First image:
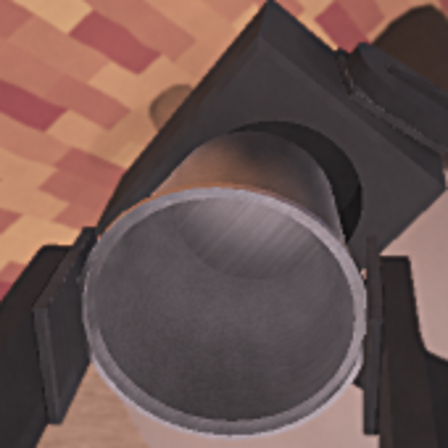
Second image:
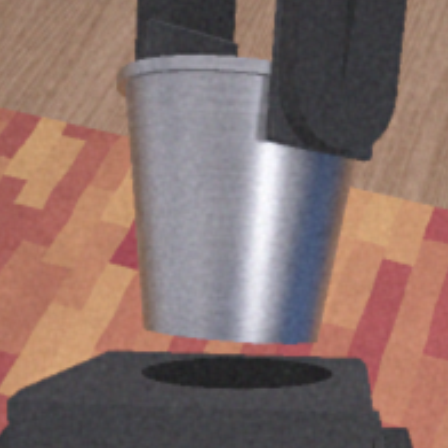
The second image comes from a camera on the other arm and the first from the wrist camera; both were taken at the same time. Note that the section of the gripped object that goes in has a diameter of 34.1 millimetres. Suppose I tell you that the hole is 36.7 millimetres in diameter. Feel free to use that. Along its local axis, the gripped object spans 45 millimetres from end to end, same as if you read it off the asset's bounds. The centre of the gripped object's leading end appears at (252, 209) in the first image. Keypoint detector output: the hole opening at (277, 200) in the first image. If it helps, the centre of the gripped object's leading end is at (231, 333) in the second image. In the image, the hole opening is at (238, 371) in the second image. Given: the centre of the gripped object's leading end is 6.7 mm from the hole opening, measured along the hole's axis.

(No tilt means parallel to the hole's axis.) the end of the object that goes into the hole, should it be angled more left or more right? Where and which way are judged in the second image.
right
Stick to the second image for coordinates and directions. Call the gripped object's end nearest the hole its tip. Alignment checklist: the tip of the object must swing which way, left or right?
right
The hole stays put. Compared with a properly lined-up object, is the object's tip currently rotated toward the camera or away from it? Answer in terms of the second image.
The tip is rotated 2° toward the camera.
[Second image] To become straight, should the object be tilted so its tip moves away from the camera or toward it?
It should be tilted so its tip moves away from the camera.
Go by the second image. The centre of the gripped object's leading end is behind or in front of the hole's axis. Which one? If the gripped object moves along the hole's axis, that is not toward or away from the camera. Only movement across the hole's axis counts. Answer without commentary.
behind
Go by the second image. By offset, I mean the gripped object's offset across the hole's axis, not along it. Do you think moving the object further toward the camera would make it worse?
No
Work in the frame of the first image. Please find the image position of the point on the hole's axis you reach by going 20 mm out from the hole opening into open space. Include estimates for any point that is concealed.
(269, 248)
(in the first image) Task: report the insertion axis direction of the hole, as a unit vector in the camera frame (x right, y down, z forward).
[0.01, -0.50, 0.86]
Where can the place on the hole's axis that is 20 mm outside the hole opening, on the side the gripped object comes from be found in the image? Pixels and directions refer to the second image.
(238, 265)
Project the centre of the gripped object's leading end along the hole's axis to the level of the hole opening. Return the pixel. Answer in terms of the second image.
(231, 367)
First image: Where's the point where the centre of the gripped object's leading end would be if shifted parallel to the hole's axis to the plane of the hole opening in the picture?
(255, 194)
